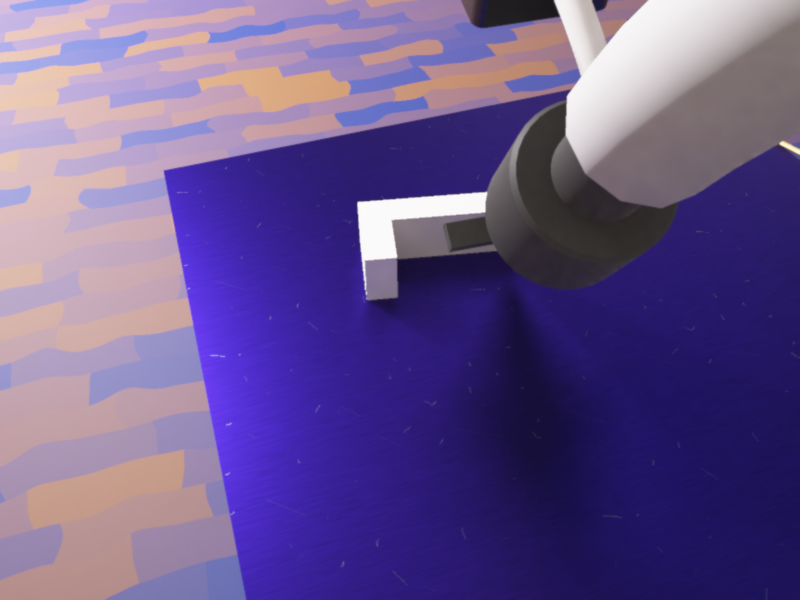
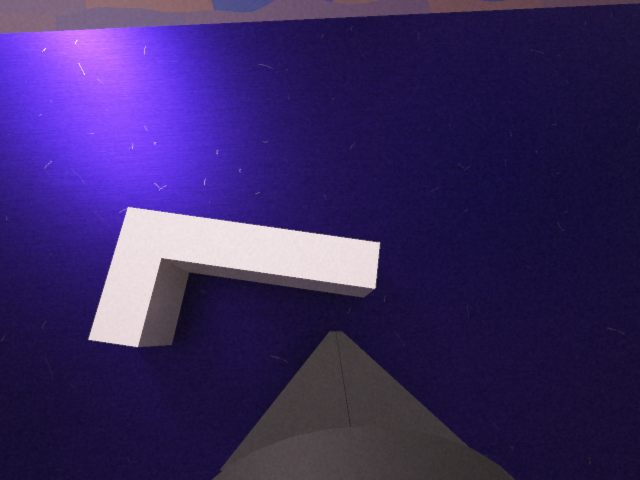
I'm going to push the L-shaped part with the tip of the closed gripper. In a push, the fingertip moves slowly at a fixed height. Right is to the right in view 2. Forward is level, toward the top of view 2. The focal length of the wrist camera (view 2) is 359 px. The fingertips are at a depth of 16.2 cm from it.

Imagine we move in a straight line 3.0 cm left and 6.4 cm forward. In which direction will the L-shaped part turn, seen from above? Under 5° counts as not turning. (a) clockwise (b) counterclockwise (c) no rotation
b

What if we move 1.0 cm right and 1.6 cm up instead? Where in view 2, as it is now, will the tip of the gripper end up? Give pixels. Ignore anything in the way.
(362, 348)

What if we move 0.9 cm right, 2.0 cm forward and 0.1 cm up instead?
(354, 301)
